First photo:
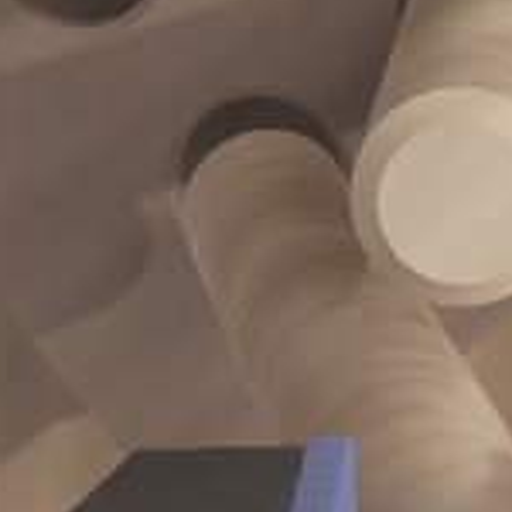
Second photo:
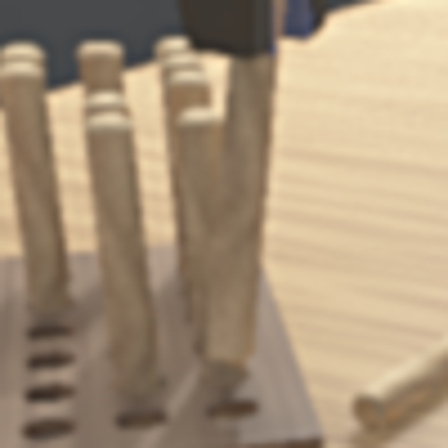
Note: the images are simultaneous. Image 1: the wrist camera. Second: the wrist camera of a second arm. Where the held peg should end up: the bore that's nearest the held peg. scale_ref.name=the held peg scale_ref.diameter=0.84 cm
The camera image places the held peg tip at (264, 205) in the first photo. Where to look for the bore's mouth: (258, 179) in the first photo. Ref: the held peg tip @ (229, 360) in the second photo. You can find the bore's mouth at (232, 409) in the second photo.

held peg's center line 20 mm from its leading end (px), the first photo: (323, 320)
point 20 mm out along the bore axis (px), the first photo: (217, 268)
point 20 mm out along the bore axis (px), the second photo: (223, 302)
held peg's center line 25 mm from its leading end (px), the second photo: (240, 217)
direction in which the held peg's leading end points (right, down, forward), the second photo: [-0.13, 0.96, 0.25]
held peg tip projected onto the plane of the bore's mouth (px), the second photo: (233, 406)
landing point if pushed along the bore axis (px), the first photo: (279, 169)

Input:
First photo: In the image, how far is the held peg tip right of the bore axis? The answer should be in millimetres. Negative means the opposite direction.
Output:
+1

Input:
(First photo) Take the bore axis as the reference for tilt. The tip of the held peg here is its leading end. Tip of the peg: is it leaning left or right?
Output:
Left.

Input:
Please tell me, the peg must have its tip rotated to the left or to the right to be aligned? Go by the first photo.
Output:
To the right.

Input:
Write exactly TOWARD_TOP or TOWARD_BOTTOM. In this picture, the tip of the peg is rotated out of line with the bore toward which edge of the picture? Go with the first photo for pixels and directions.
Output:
TOWARD_TOP

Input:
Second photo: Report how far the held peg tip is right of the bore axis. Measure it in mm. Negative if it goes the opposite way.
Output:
0

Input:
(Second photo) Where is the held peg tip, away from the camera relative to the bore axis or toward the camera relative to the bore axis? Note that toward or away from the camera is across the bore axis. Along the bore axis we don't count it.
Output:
away
